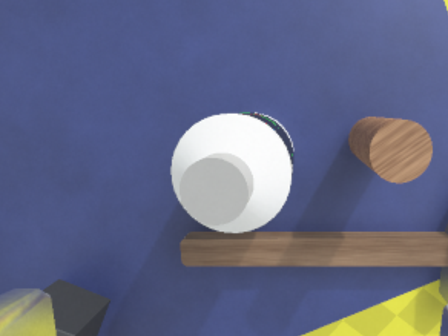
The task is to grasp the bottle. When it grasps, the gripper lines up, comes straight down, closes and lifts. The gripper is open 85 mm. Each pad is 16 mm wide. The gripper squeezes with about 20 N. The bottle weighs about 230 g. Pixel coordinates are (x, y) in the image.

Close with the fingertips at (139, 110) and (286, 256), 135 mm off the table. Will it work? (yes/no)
yes
